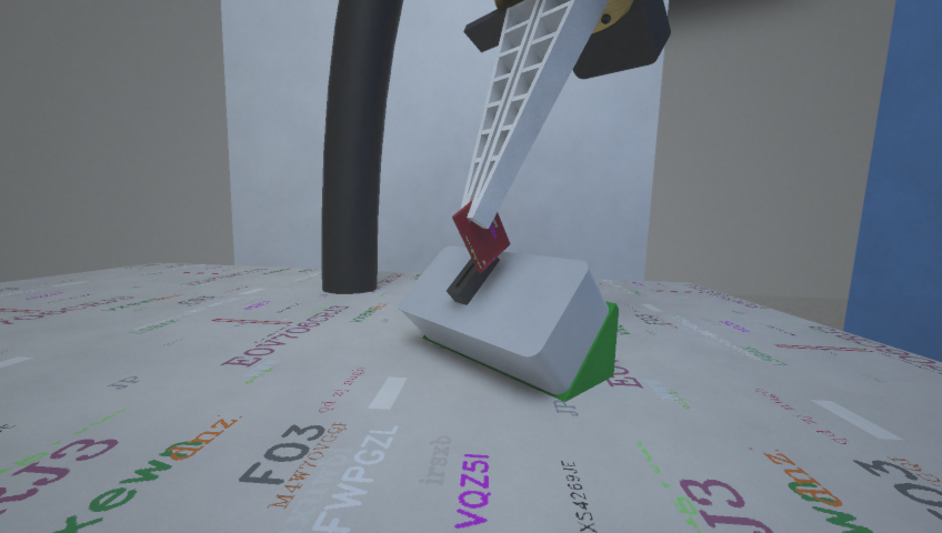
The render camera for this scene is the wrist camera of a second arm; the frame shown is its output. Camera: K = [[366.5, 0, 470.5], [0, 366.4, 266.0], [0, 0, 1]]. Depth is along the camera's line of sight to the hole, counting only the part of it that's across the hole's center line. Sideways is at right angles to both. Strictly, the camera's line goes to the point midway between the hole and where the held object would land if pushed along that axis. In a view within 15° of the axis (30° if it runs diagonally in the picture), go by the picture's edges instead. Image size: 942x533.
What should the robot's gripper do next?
Tilt the held part's rear end 9° left and 4° towards the camera, pivoting on its leading end. Shift the held part 14.0 mm left and 10.8 mm away from the camera. Then guide it straight in.

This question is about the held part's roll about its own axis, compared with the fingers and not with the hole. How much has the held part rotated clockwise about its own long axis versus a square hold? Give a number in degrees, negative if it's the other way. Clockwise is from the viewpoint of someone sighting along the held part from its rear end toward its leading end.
+1
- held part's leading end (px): (494,258)
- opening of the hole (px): (469,269)
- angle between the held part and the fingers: 59°
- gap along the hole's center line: 3.9 mm
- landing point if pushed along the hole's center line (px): (498,263)
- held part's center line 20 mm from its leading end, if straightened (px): (475,228)
